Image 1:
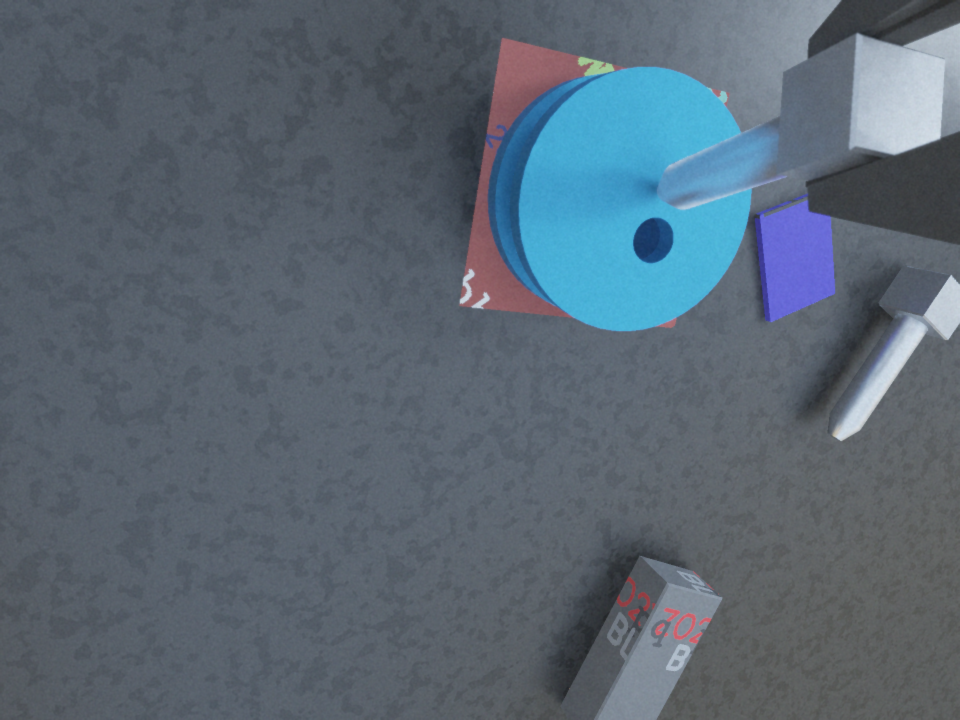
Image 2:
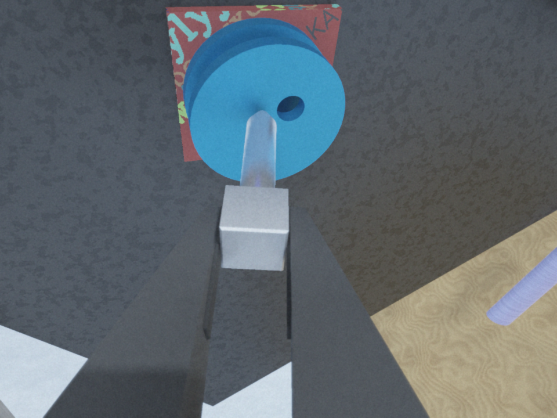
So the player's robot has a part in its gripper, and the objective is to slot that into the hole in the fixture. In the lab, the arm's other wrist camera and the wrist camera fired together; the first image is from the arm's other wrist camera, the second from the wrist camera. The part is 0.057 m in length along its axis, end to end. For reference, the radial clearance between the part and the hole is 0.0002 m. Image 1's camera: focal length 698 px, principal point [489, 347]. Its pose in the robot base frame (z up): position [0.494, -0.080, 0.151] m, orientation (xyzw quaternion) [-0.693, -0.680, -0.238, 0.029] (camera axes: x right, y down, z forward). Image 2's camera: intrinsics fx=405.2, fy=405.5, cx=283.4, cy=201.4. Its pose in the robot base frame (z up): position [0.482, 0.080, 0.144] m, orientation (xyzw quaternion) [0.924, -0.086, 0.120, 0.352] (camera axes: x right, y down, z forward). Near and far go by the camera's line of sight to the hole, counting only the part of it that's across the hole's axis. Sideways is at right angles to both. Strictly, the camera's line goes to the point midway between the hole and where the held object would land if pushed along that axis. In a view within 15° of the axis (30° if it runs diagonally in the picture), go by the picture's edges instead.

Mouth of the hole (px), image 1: [653, 240]
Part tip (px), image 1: [666, 191]
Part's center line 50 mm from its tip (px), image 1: [860, 117]
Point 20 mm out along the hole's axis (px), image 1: [707, 255]
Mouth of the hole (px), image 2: [290, 108]
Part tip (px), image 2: [262, 116]
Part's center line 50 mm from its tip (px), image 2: [254, 229]
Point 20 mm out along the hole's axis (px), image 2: [309, 143]
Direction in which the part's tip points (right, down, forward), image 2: [0.00, -0.71, 0.70]
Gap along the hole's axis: 1.8 mm
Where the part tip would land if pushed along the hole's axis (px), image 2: [260, 113]
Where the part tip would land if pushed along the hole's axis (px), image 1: [661, 191]
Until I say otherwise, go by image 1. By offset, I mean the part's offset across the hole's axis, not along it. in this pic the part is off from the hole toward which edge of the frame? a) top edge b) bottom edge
a
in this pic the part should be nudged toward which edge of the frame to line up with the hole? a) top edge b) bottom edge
b
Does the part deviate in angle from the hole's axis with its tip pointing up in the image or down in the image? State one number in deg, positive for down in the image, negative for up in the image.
+16
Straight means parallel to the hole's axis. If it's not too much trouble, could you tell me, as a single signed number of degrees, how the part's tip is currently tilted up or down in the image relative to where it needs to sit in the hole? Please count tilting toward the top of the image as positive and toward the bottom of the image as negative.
-16°
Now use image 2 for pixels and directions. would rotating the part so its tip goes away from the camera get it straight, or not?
no
